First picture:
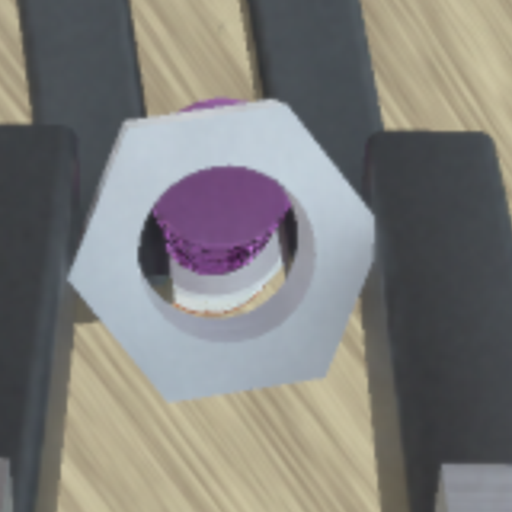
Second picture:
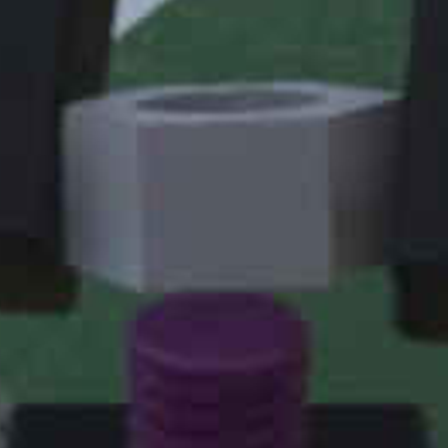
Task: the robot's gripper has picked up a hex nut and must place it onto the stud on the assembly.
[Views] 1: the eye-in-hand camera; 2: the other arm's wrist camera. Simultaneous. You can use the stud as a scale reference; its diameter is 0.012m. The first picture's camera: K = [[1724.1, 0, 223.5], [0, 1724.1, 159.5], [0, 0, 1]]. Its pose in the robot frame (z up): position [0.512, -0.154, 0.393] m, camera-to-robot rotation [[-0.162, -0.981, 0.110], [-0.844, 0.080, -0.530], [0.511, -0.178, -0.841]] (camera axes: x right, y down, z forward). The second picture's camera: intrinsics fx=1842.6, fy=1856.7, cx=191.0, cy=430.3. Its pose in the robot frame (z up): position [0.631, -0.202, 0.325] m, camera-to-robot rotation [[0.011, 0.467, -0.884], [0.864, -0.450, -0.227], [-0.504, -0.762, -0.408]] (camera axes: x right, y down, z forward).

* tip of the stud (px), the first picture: (220, 172)
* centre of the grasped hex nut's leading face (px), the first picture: (216, 236)
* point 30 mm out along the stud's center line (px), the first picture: (227, 118)
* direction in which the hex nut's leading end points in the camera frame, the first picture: [-0.08, -0.08, 0.99]
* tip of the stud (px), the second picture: (218, 323)
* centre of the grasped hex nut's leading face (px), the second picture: (234, 261)
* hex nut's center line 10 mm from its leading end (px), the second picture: (230, 104)
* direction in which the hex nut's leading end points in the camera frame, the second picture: [0.03, 0.96, 0.29]
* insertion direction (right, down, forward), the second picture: [0.00, 0.88, 0.47]
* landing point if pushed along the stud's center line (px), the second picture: (233, 292)
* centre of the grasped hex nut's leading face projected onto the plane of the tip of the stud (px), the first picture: (215, 238)

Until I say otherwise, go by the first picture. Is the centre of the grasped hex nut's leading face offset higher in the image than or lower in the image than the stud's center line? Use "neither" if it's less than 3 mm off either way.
lower

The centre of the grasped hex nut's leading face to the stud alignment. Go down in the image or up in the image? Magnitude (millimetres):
up, 5.1 mm

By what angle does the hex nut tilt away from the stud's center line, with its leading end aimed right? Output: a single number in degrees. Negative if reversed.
-3.6

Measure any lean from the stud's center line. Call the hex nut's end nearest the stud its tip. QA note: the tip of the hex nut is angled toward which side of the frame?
Left

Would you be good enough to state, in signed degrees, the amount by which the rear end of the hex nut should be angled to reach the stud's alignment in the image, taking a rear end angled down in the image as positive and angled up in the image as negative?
-10.8°

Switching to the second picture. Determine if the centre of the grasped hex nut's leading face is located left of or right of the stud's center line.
right

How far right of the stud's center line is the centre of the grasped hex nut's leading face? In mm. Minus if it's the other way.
1.0
